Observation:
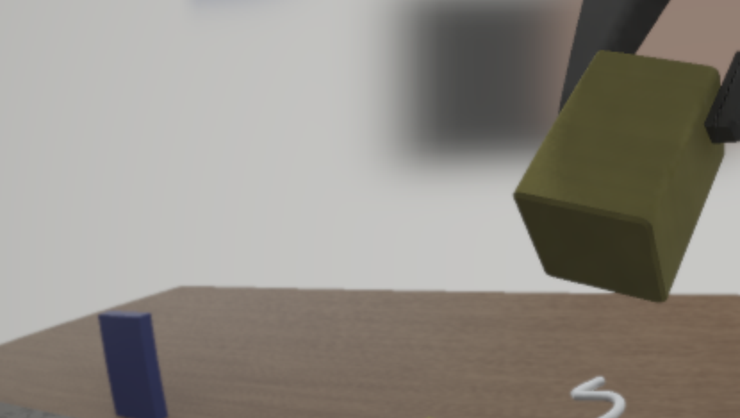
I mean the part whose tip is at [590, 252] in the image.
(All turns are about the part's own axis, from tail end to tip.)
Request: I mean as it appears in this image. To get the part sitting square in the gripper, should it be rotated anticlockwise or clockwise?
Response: anticlockwise
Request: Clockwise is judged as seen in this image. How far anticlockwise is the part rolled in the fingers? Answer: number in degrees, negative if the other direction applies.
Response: -15
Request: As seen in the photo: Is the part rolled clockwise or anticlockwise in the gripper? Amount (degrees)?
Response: 15° clockwise
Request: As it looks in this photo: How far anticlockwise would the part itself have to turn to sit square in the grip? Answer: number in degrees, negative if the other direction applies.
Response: +15
